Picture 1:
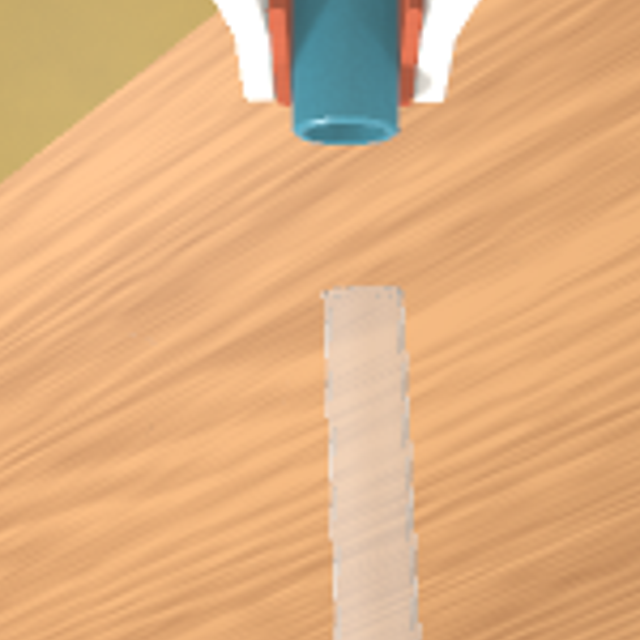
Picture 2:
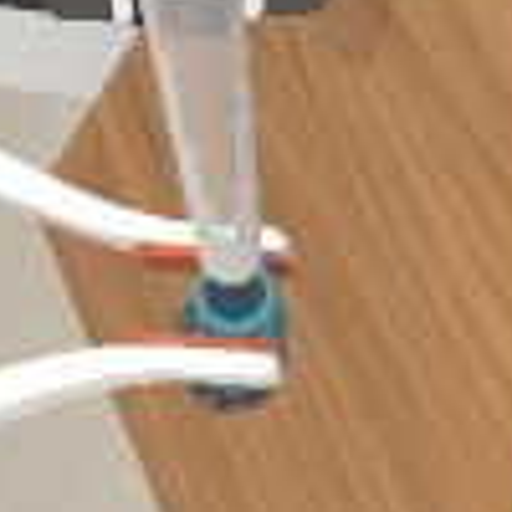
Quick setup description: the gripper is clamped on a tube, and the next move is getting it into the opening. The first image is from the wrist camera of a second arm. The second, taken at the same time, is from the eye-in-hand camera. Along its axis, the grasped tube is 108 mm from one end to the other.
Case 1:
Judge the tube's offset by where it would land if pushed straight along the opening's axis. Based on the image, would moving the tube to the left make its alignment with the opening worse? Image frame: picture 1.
No
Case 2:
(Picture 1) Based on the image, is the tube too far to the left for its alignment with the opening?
No
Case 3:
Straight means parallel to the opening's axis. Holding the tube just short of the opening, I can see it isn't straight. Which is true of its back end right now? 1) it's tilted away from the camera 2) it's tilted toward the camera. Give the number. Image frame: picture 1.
2
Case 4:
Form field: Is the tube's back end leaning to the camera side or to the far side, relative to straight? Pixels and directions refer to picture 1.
The back end leans 3° to the camera side.
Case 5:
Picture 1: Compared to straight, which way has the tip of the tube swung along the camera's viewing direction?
Away from the camera
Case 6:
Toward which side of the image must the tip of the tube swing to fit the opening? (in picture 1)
Right
